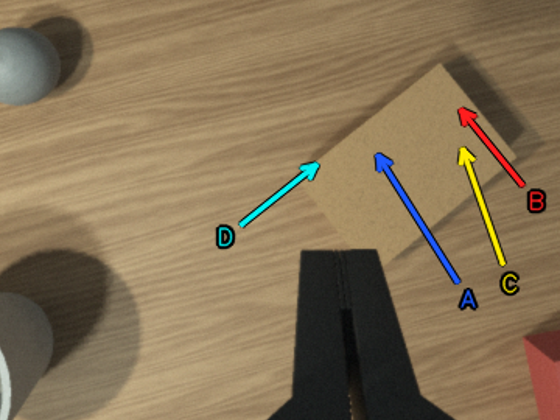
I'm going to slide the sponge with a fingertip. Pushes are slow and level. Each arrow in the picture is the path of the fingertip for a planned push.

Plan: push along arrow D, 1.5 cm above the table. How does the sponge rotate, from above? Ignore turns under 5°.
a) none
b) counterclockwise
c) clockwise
c

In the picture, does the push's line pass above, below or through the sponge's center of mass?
Above it

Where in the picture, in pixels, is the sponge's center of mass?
(401, 166)

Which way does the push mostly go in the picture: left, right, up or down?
right
